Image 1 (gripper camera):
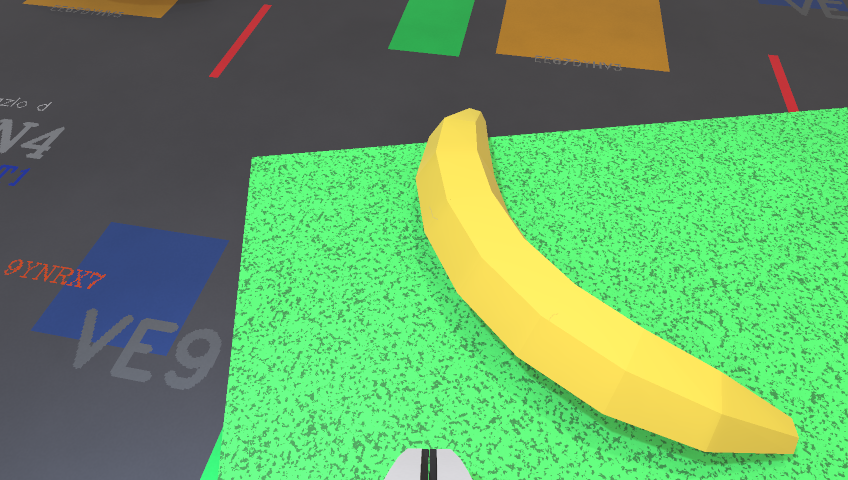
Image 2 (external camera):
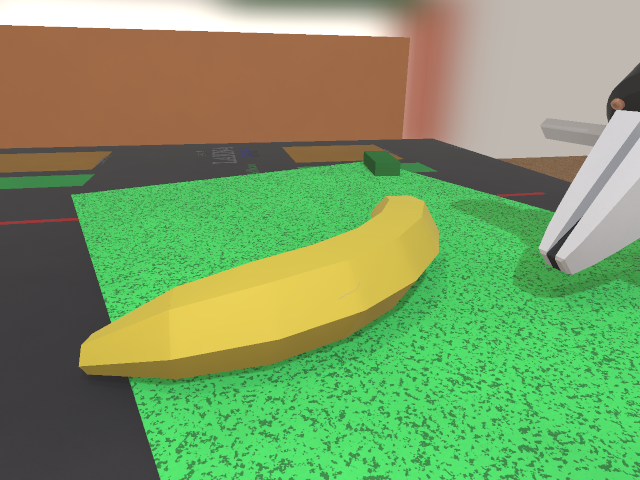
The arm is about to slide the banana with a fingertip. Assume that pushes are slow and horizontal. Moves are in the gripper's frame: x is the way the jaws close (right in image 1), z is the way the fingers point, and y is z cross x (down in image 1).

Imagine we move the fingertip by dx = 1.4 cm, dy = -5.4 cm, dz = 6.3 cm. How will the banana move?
It slides, and turns clockwise by about 15° (seen from above).
